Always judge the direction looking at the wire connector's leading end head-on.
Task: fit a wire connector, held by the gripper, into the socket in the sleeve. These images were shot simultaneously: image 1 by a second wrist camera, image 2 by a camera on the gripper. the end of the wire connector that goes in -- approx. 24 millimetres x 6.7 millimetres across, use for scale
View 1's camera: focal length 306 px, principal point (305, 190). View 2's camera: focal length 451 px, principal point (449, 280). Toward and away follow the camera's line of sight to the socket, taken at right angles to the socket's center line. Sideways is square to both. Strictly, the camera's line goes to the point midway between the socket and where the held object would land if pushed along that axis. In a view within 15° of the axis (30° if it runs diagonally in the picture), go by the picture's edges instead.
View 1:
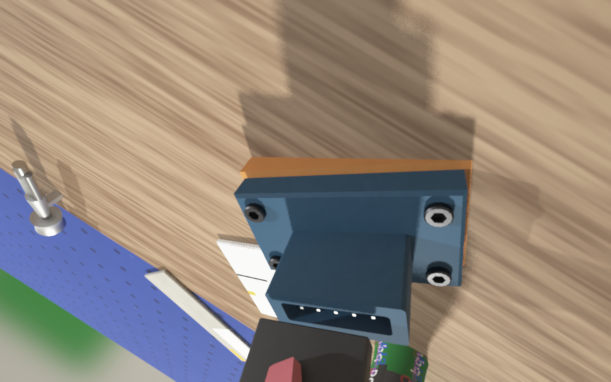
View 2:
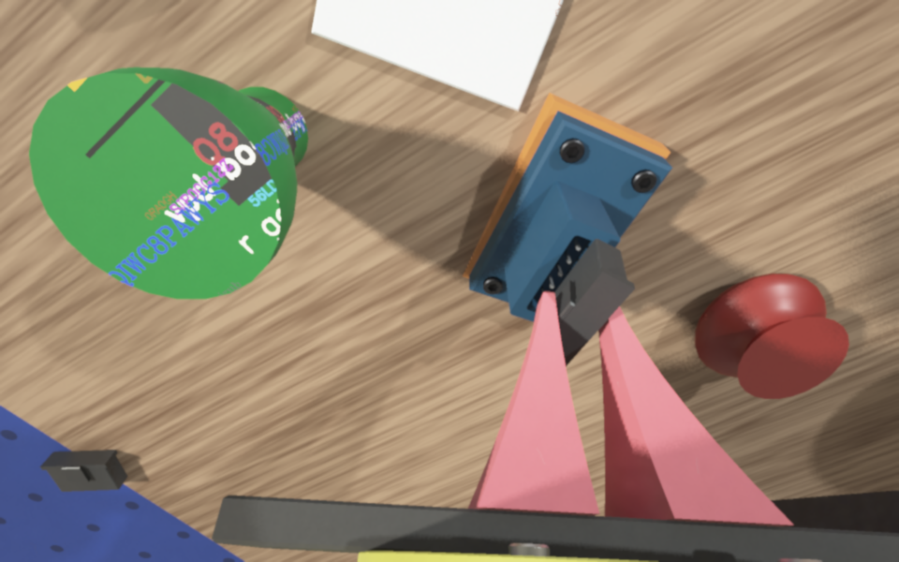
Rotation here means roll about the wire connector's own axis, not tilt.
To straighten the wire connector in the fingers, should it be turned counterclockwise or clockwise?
Clockwise
